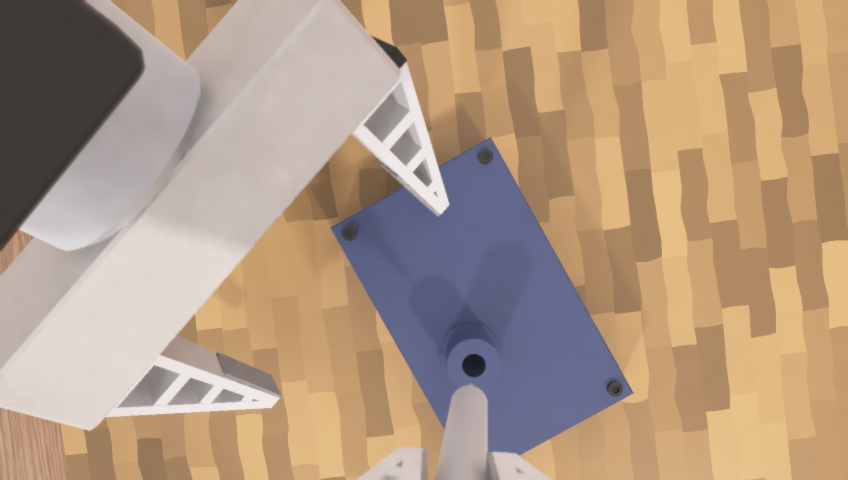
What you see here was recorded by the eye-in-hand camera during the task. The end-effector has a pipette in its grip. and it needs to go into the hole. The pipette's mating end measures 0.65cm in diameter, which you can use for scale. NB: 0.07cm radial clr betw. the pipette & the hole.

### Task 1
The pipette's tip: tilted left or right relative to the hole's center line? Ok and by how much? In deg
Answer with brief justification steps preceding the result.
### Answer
Tip at (471, 385)
50 mm back along its center line: (464, 444)
If it were straight, that would be at (484, 448)
The difference has a component of 18.6 px left
At about 4.39 px/mm, that's 18.6 / 4.39 = 4.2 mm
Its rear end leans asin(4.2 / 50) = 5° that way, so its tip points right
Final answer: 5° right

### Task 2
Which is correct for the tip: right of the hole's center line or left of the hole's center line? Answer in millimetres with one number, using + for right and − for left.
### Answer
-2.4

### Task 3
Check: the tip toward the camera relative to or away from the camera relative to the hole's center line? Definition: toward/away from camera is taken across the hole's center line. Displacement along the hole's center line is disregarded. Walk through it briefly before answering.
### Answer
Tip at (471, 385), hole at (473, 365)
Gap along the axis ≈ 11.7 mm
Pushed straight in, it lands at (468, 375)
Its miss has a component of 8.6 px away from the camera
Scale that way ≈ 2.97 px/mm
Offset = 8.6 / 2.97 = 2.9 mm
Final answer: Away

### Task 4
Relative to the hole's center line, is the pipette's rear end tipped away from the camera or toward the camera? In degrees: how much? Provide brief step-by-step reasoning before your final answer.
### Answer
If it were straight, the pipette would be seen about 16° from end-on
It's seen about 15° from end-on
Its rear end leans 16 - 15 = 1° toward the camera, so its tip points away from the camera
Final answer: 1° toward
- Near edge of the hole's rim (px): (471, 354)
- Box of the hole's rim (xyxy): [462, 353, 485, 377]
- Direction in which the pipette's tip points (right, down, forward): [0.11, -0.02, 0.99]
